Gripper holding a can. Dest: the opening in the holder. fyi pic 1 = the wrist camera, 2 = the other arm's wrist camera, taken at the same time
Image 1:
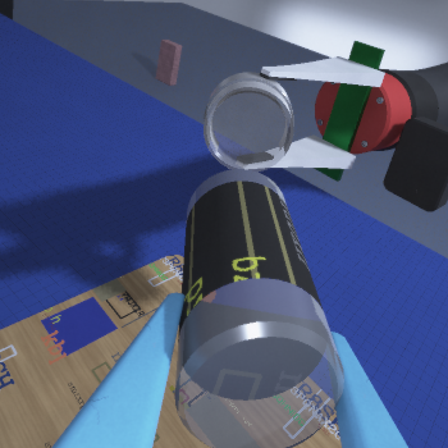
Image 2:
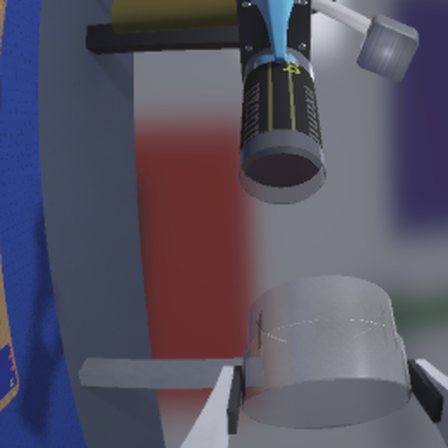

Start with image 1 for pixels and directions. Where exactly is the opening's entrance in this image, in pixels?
(248, 131)

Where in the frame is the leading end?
(236, 211)

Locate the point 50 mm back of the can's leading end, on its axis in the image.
(249, 306)

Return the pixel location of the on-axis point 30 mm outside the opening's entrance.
(247, 152)

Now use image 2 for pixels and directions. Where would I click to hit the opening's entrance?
(320, 315)

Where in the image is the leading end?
(282, 180)

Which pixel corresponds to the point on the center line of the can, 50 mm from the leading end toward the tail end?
(279, 105)

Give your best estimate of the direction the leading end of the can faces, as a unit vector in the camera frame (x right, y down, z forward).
[0.00, 0.75, -0.66]

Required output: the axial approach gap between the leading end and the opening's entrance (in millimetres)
65 mm

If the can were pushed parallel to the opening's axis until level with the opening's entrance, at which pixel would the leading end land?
(286, 317)

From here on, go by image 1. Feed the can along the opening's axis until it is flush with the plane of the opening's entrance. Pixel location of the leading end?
(241, 149)

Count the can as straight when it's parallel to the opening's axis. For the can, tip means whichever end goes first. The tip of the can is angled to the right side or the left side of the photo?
It is angled to the left side.

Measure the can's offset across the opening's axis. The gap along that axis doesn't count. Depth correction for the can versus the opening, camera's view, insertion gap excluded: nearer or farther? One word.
nearer

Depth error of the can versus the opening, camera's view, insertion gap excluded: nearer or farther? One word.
farther

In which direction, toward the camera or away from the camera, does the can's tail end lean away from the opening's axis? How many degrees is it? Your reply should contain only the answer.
away, 1.5 deg

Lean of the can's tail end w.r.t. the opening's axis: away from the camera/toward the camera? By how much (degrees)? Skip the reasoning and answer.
away, 1.5 deg

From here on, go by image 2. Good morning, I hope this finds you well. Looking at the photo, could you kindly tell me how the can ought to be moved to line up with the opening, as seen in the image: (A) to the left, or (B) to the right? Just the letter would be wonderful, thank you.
B

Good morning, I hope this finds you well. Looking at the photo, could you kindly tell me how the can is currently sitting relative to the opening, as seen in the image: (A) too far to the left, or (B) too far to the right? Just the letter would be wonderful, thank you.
A
